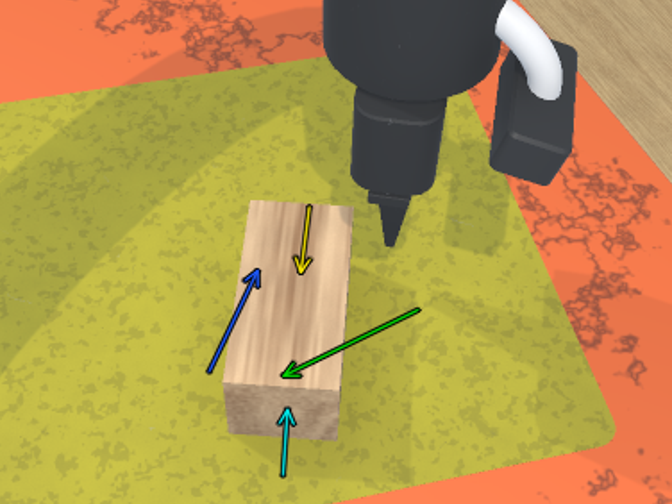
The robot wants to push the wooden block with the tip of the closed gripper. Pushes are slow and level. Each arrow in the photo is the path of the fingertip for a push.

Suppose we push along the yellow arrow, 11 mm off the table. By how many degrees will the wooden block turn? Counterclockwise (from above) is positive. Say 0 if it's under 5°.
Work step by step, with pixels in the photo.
The push goes from (309, 206) to (300, 272).
In the photo, it goes mostly down.
The center of mass is at (292, 317). Projected to the push's height, it's at (292, 331).
The push's line passes through the center of mass.
Pushing down, through the center of mass, slides it with almost no turn.
Answer: 0
